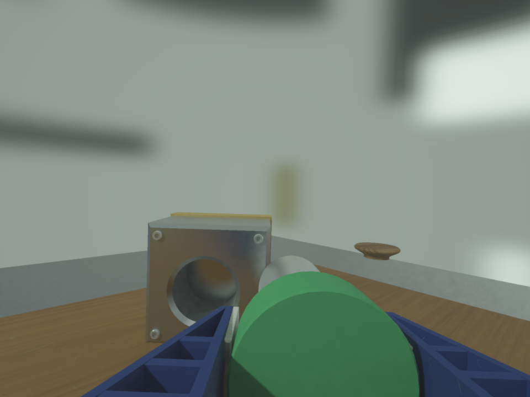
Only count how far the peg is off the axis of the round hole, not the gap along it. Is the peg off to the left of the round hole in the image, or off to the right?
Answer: It's off to the right.
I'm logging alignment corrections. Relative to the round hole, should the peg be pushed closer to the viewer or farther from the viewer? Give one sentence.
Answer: It should be pushed farther from the viewer.
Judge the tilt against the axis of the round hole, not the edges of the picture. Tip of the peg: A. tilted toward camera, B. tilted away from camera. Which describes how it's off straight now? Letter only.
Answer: B
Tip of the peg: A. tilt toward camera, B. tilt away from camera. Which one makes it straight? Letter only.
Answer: A
